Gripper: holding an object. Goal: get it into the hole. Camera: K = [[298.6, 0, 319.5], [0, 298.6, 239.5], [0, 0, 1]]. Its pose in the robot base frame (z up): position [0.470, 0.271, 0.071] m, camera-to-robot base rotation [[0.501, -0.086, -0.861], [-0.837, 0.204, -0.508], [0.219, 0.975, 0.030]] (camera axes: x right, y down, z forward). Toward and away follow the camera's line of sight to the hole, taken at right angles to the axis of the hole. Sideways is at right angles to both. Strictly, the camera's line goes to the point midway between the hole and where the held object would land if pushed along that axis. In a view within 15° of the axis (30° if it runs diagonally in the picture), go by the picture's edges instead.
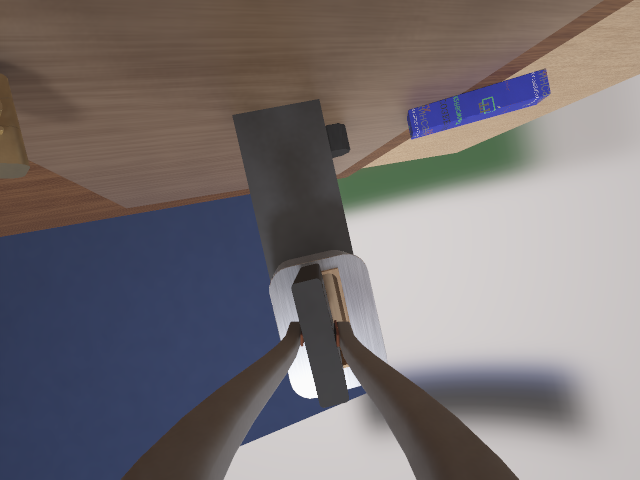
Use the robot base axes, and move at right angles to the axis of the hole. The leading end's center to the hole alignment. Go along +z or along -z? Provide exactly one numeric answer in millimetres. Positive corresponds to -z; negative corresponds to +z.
-9

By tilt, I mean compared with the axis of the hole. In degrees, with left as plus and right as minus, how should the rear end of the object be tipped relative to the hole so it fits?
-5°

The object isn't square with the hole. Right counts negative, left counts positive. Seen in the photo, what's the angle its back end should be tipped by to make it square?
-5°

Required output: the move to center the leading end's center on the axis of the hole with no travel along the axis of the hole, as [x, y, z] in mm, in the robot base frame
[1.9, -4.0, 9.2]

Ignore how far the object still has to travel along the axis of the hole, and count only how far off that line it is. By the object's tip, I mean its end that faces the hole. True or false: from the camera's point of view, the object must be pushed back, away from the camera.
True

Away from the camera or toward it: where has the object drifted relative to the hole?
Toward it

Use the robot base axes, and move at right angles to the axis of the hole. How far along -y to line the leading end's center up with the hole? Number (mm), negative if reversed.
4

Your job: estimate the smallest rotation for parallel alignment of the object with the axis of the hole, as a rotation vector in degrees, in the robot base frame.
[0, 0, -5]

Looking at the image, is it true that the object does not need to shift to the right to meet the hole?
No

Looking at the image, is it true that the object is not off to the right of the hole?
Yes

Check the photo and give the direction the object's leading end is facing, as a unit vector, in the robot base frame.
[-0.86, -0.50, 0.01]

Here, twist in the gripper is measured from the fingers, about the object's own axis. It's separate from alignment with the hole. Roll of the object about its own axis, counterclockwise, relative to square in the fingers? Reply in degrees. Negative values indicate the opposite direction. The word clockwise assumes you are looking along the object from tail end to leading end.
14
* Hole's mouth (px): (331, 320)
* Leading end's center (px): (319, 306)
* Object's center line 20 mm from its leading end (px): (319, 318)
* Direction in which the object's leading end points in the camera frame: [-0.01, -0.02, 1.00]
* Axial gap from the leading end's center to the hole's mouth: 3 mm
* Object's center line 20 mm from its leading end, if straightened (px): (323, 317)
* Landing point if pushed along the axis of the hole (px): (318, 305)
